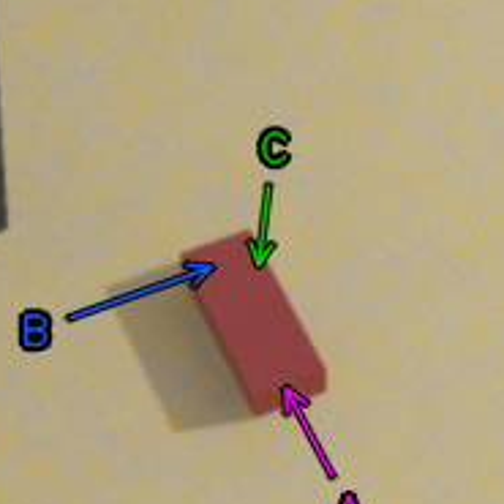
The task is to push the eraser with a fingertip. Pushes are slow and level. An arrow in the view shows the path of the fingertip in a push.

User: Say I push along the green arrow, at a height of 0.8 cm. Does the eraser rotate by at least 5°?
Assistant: Yes
